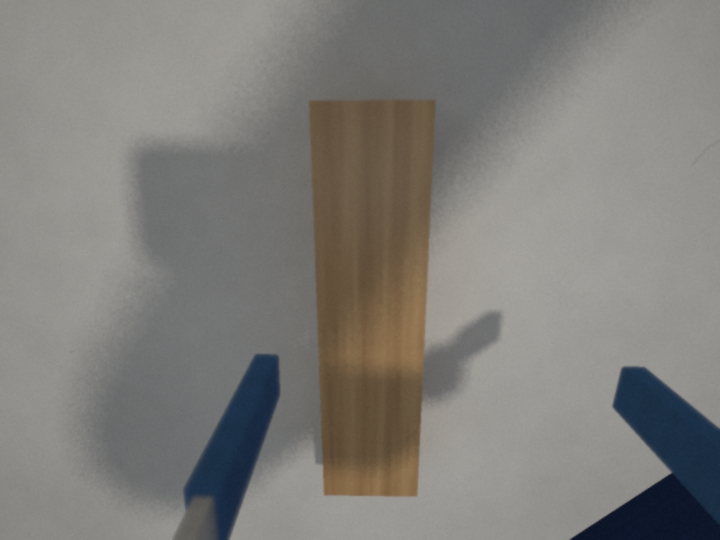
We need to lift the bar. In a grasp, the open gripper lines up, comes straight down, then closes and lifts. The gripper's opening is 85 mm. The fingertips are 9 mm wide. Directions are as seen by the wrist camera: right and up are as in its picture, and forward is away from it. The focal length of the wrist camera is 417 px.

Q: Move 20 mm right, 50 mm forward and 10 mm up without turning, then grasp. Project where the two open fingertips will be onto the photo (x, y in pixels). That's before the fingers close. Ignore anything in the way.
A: [358, 315] and [587, 322]

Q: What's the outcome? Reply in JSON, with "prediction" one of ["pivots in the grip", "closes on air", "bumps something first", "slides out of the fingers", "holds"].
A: {"prediction": "bumps something first"}

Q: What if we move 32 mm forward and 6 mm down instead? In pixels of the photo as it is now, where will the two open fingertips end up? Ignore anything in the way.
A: [298, 368] and [556, 377]

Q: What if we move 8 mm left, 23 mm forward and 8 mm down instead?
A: [269, 382] and [545, 391]

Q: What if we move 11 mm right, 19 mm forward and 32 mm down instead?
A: [328, 464] and [614, 475]

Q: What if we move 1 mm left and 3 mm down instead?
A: [274, 386] and [609, 398]

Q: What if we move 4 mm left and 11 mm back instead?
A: [253, 387] and [628, 400]

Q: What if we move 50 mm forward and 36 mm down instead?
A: [305, 436] and [533, 444]

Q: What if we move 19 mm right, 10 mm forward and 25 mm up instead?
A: [353, 277] and [660, 287]
